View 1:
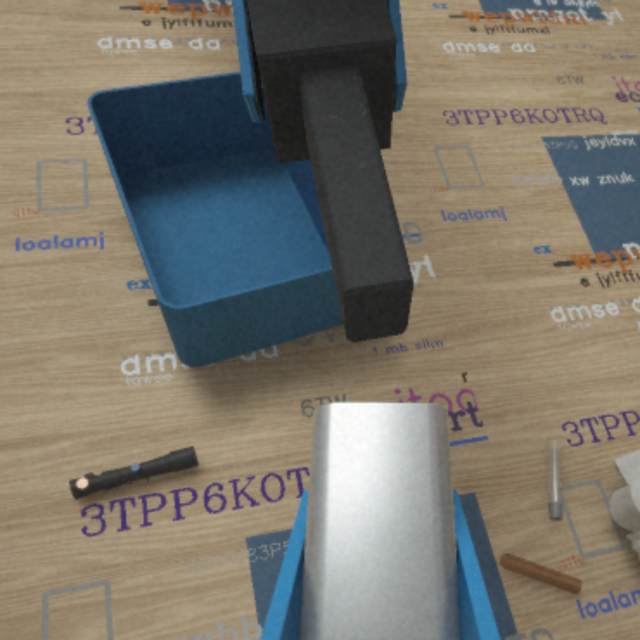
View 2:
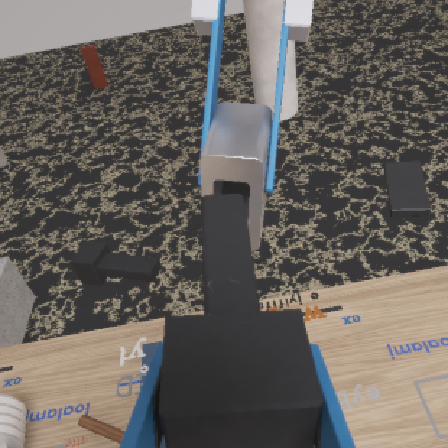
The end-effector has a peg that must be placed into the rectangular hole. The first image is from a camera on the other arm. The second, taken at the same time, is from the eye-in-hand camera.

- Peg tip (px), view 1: (378, 316)
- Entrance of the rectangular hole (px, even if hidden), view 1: (381, 452)
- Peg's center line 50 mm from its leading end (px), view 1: (344, 165)
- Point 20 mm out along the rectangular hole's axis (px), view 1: (381, 386)
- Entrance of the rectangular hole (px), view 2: (231, 203)
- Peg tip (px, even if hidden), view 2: (222, 220)
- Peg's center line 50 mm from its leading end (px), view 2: (229, 303)
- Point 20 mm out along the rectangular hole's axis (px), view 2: (225, 231)
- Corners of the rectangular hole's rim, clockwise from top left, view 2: (212, 179), (250, 183), (248, 225), (214, 222)
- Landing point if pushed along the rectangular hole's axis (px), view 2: (232, 175)
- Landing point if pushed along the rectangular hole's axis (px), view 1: (378, 424)

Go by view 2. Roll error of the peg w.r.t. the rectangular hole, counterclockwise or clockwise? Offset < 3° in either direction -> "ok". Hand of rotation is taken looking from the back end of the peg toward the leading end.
ok

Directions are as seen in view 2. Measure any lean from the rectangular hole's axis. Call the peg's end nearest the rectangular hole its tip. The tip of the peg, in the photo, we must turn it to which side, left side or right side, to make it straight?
right

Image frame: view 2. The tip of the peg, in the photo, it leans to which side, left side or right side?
left

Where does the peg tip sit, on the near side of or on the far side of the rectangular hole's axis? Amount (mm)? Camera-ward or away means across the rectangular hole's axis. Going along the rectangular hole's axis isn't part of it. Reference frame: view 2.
Near side, 17 mm

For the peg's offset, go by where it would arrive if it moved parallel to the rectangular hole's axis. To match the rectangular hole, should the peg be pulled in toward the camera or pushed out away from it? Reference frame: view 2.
Pushed out

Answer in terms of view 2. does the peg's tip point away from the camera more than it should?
yes

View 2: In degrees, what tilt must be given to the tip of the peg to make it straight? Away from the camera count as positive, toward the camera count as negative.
-10°

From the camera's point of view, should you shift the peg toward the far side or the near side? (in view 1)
The far side

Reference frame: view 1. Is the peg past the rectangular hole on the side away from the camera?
No
